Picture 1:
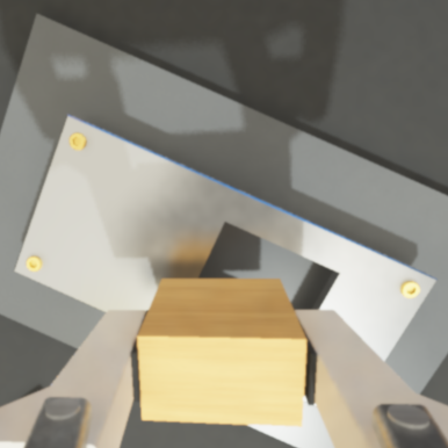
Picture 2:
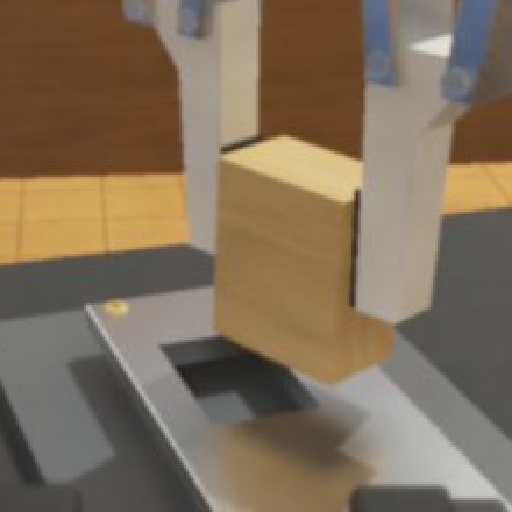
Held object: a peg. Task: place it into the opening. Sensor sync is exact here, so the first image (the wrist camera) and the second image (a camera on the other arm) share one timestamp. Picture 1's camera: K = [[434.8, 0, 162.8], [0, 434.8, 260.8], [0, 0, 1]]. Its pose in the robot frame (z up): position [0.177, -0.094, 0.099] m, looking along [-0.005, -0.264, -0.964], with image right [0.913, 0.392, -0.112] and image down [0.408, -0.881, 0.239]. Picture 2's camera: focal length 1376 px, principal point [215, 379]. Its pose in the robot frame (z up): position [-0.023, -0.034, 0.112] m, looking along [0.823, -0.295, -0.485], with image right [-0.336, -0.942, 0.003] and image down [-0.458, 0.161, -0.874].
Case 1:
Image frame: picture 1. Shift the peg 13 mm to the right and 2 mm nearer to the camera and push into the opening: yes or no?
No. Roll the peg 25 degrees clockwise, as seen from its tail end. Then make that move, and guide it straight in.
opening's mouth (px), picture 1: [264, 282]
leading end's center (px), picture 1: [219, 310]
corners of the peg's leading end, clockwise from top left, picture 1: [161, 278], [279, 278], [277, 342], [164, 340]
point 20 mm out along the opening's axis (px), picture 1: [273, 306]
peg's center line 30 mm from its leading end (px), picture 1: [220, 365]
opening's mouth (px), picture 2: [236, 374]
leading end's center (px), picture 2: [301, 343]
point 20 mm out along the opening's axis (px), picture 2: [237, 285]
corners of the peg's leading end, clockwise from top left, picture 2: [212, 331], [274, 305], [391, 356], [330, 387]
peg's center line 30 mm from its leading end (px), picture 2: [310, 199]
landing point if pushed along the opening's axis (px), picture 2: [299, 388]
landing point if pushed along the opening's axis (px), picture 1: [219, 298]
